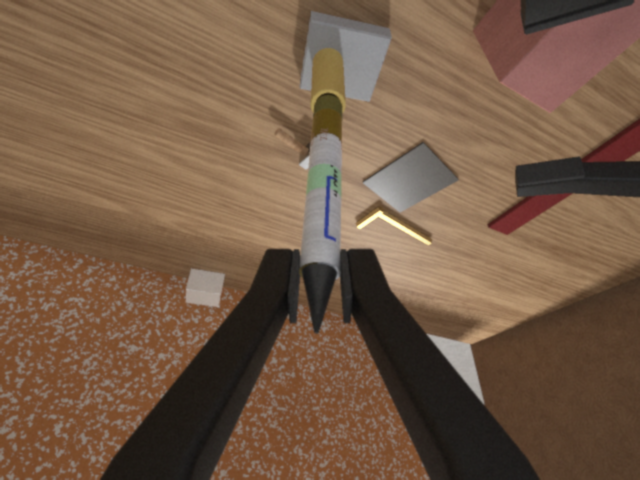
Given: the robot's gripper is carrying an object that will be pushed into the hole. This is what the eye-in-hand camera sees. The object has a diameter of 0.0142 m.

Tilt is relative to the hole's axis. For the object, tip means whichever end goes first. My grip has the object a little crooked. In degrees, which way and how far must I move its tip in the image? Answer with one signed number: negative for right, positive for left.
2°

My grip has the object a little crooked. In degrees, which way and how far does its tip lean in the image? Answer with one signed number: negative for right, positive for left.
-2°

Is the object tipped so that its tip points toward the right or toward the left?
Its tip points toward the right.

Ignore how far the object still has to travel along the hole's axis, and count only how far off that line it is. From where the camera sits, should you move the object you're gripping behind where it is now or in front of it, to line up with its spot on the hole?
Behind
